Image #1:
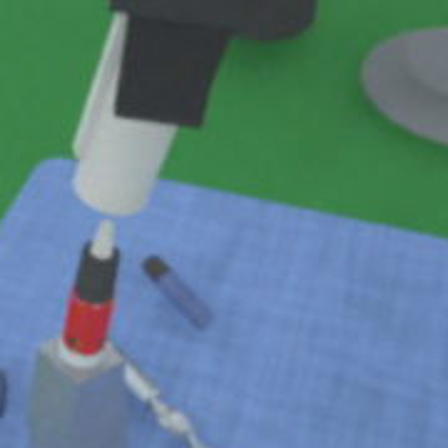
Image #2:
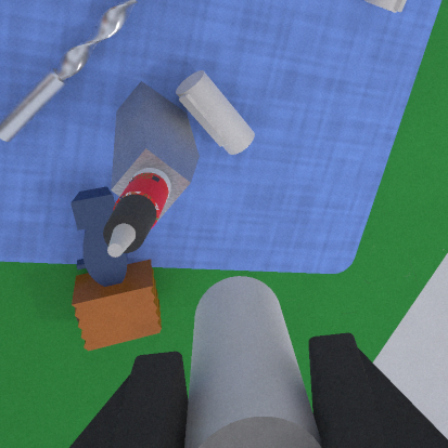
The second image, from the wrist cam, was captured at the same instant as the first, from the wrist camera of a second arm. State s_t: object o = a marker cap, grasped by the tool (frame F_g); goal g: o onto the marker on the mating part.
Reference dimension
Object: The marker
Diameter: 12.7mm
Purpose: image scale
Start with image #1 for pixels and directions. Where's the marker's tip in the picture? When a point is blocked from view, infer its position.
(107, 223)
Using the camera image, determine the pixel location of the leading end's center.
(109, 191)
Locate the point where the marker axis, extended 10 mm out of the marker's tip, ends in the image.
(113, 194)
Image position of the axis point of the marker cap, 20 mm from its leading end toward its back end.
(135, 121)
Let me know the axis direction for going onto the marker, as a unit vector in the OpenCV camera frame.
[-0.16, 0.82, 0.54]
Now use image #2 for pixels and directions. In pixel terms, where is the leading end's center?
(238, 317)
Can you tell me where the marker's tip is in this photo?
(115, 250)
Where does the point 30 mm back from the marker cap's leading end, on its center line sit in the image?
(248, 412)
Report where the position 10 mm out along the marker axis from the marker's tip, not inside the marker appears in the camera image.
(104, 269)
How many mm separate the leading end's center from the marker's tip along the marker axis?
30 mm
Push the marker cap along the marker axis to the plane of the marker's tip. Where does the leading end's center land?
(239, 250)
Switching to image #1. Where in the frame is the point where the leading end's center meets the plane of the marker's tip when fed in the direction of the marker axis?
(89, 292)
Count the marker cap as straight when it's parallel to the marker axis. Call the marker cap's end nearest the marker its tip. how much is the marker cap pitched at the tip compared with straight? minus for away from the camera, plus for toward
-4°
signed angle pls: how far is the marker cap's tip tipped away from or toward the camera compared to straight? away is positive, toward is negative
+4°
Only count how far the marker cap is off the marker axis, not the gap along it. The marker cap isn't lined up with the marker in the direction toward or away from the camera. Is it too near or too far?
Too near
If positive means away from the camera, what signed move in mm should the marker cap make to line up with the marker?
+32 mm
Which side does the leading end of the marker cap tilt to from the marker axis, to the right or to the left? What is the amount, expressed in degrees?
Left, 8 degrees
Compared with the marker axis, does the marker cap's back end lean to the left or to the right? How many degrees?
Right, 8 degrees
